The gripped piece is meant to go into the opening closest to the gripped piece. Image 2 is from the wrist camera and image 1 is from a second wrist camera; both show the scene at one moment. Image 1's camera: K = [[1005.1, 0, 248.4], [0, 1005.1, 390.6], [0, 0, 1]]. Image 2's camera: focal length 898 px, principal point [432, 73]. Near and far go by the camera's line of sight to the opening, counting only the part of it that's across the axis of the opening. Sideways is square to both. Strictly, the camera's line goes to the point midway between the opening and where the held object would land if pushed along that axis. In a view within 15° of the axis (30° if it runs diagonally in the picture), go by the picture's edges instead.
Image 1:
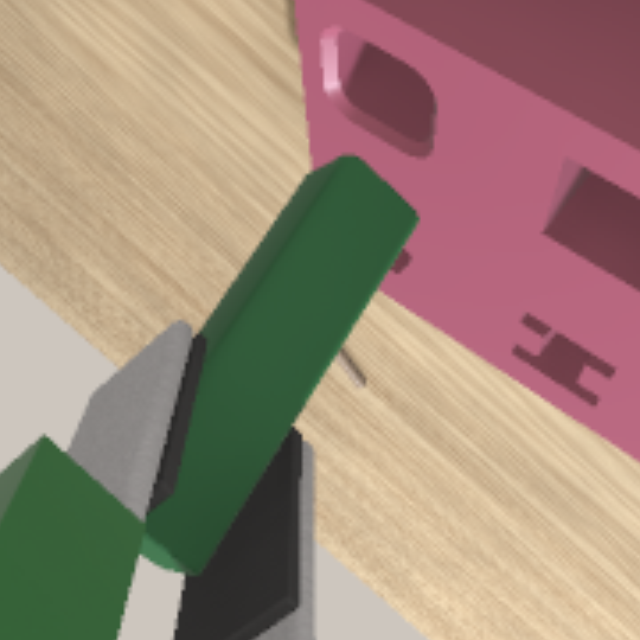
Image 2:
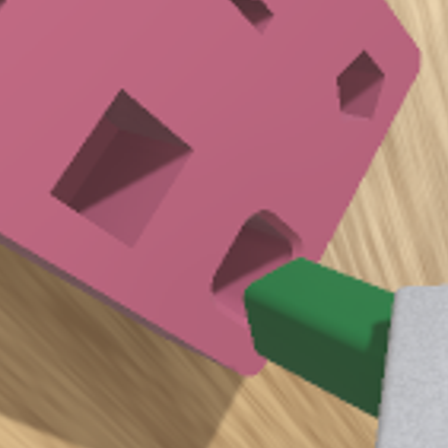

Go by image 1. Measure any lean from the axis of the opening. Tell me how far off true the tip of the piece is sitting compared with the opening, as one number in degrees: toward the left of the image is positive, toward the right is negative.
7°
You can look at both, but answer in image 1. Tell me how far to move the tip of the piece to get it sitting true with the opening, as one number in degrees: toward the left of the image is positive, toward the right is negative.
-7°
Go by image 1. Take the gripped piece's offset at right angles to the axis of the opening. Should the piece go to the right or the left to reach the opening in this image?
The left
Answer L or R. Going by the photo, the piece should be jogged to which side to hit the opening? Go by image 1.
L
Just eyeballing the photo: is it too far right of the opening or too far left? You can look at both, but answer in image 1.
It's too far right.
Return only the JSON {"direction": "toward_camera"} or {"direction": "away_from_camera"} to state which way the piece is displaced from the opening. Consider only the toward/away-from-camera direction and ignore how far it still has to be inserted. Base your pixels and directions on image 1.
{"direction": "toward_camera"}
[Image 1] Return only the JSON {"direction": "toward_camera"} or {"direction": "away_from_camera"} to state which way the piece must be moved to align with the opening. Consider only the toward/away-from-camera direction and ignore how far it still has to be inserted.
{"direction": "away_from_camera"}
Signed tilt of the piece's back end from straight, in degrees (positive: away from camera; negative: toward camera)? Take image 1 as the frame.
-7°
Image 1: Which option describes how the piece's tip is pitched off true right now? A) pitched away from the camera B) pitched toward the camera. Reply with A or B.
A
